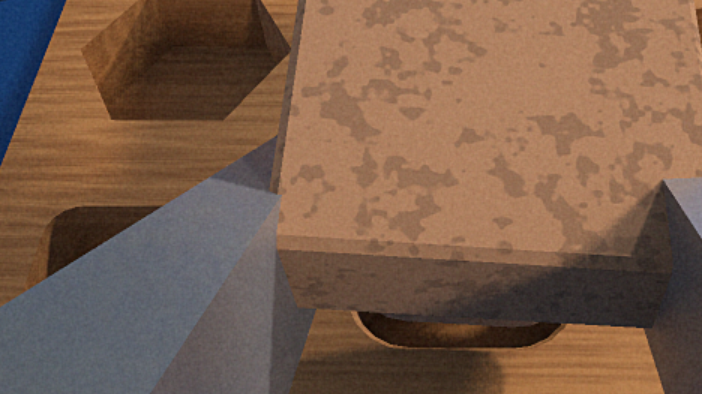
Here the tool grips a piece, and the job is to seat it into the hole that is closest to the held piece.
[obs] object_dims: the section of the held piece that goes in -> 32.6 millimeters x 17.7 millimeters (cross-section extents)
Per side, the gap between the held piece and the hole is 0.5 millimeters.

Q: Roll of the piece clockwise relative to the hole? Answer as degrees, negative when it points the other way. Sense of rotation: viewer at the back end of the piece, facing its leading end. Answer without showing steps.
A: 0
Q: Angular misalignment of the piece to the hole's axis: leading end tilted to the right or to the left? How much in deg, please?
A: Left, 6 degrees
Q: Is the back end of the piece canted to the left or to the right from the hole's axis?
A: Right
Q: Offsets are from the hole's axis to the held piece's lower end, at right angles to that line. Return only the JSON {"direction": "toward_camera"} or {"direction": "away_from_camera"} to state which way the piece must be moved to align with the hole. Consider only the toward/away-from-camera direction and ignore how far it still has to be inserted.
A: {"direction": "away_from_camera"}
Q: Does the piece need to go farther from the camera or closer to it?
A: Farther from the camera, by 1.5 mm.
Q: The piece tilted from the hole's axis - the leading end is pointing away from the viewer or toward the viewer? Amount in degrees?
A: Away, 5 degrees
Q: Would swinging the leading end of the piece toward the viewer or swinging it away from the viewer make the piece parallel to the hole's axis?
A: Toward
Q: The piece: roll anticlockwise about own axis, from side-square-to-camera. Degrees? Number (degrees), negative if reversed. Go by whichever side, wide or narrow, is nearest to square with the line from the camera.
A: +10
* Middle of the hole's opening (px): (461, 290)
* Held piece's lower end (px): (460, 267)
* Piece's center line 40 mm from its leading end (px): (494, 108)
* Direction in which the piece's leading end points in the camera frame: [-0.09, 0.57, 0.82]
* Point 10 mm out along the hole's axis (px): (460, 255)
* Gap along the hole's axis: 9.0 mm
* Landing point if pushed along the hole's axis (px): (460, 298)
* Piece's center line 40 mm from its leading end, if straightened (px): (456, 85)
